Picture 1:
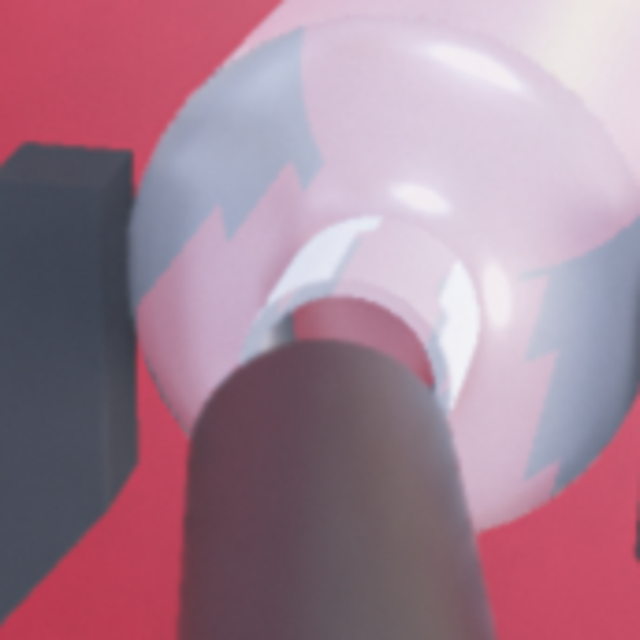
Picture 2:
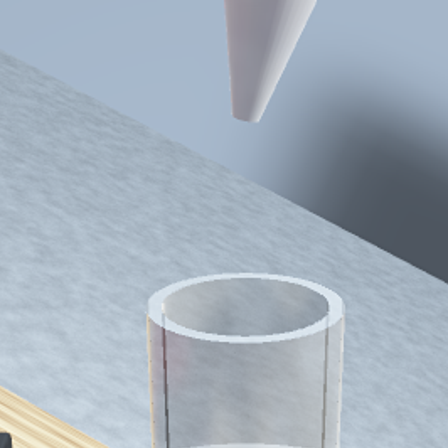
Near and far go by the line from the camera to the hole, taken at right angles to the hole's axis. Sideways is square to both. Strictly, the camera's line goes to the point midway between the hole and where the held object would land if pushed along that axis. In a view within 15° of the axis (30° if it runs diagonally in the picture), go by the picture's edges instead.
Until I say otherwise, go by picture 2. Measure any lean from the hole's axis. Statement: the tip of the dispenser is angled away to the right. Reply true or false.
false
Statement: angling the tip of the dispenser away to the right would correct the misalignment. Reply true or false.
true
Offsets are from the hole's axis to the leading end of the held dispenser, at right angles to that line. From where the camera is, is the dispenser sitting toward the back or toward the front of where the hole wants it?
back
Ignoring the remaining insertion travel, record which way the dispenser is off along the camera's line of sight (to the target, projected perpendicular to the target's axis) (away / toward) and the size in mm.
Away, 5.1 mm
